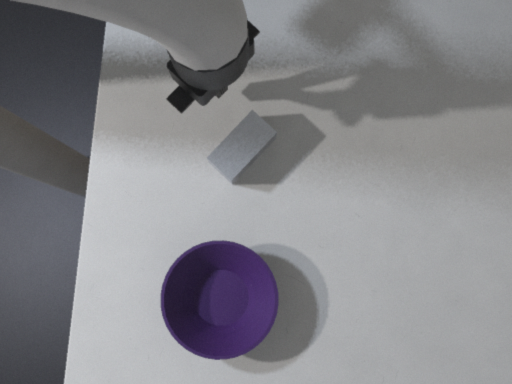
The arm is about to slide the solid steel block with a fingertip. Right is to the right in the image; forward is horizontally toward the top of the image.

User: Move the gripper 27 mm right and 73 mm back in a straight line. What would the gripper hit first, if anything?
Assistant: The solid steel block
